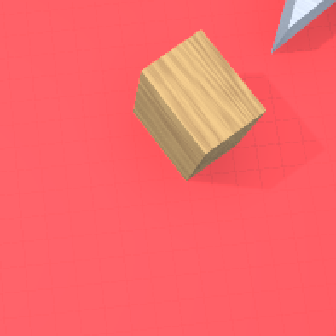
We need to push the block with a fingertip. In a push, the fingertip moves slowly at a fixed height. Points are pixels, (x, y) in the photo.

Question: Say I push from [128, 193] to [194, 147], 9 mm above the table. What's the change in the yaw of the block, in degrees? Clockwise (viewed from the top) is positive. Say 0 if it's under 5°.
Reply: -28
